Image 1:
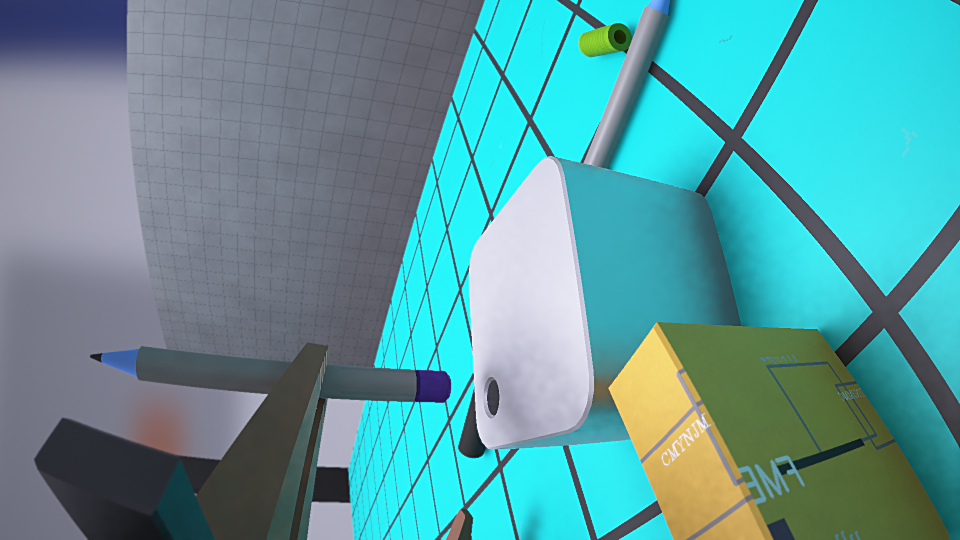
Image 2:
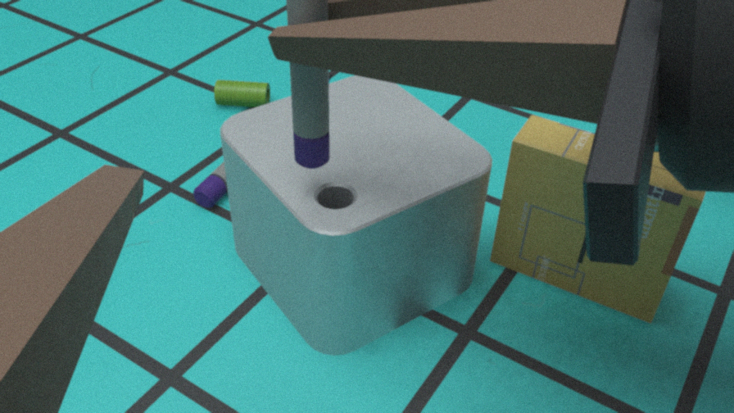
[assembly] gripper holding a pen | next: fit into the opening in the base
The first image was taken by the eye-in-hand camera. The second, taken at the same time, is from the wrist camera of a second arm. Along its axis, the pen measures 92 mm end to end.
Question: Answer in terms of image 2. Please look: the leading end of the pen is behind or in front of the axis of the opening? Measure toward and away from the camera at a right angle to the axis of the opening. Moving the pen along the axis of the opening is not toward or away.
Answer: behind
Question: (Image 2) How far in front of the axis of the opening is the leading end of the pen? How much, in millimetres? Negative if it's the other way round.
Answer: -1
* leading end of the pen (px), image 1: [447, 386]
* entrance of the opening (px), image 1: [491, 397]
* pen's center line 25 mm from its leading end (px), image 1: [349, 382]
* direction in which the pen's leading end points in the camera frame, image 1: [0.93, 0.10, 0.35]
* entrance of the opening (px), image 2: [335, 195]
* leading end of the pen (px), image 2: [312, 160]
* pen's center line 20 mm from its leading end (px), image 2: [309, 86]
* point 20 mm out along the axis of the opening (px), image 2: [335, 126]
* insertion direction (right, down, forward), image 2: [-0.02, 0.77, 0.64]
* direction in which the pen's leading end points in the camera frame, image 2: [-0.02, 0.77, 0.64]
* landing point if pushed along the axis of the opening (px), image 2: [313, 193]
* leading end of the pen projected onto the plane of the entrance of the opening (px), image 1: [484, 387]
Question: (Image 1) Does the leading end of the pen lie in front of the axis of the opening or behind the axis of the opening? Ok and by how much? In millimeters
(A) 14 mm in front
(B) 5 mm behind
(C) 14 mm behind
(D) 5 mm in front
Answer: B
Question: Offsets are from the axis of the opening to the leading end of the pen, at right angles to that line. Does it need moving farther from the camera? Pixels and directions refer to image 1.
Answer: No.
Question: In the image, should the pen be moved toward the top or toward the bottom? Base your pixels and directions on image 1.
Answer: Bottom
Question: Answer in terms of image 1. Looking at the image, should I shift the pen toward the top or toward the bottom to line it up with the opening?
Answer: Shift it toward the bottom of the image.
